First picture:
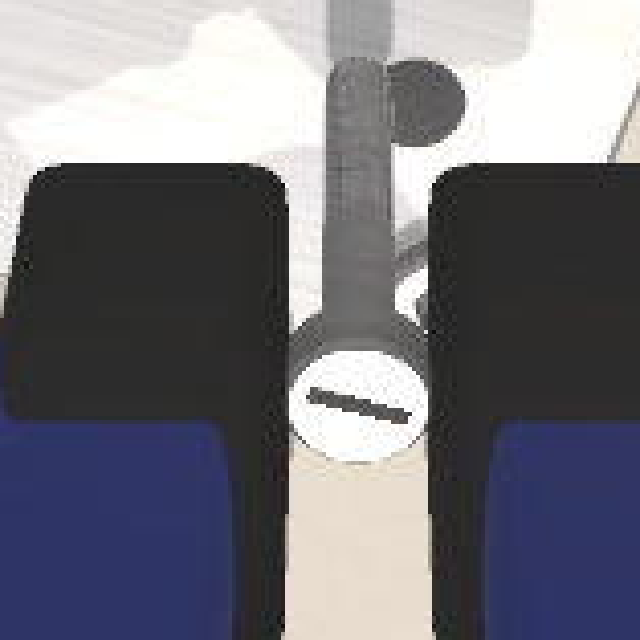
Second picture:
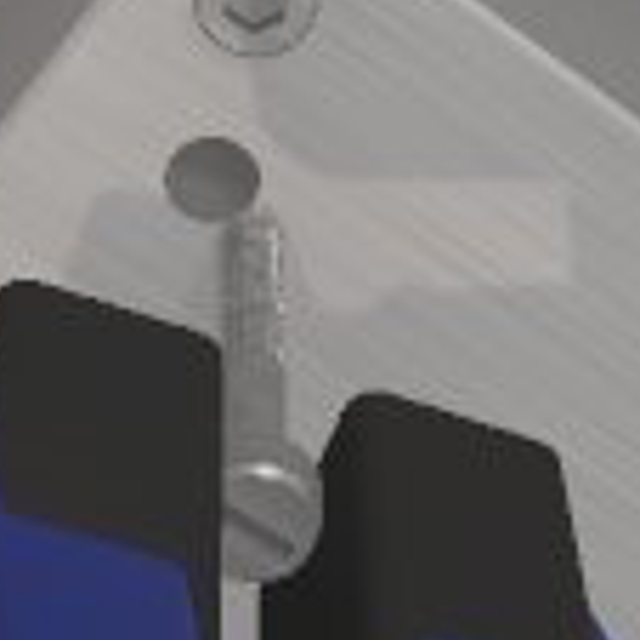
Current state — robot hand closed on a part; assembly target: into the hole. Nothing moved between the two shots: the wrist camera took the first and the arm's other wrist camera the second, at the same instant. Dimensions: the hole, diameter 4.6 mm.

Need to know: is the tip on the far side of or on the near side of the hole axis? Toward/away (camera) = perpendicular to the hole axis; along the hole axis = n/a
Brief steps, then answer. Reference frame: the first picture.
The first picture: tip at [358, 84], hole at [414, 103]
The second picture: tip at [250, 236], hole at [212, 180]
Let g be the gap along the axis, d the offset away from the first picture's camera, and s the offset to the right in the first picture
s ≈ -2.5 mm
In the first picture it looks -0.9 mm out along the axis: 0.5 g + 0.87 d + 0.02 s = -0.9
In the second picture it looks 2.6 mm out along the axis: 0.46 g - 0.85 d - 0.27 s = 2.6
Solving: g = 1.2 mm, d = -1.6 mm
So: Near side
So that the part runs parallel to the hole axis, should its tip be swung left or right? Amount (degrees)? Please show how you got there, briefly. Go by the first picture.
Tip at [358, 84]
20 mm back along its center line: [358, 344]
If it were straight, that would be at [358, 344]
The difference has a component of 0.0 px right
At about 26.34 px/mm, that's 0.0 / 26.34 = 0.0 mm
Its rear end leans asin(0.0 / 20) = 0° that way
So: 0 deg
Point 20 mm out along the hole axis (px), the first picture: [424, 362]
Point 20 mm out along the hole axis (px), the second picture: [207, 407]
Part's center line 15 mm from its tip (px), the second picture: [251, 405]
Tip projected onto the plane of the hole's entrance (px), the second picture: [250, 224]
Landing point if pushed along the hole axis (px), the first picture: [358, 72]
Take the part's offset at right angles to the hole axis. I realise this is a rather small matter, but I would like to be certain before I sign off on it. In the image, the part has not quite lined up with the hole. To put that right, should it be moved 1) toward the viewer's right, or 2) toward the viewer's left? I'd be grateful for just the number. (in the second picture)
2
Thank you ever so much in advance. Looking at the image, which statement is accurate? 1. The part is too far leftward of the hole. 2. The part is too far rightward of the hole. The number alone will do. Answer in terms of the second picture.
2
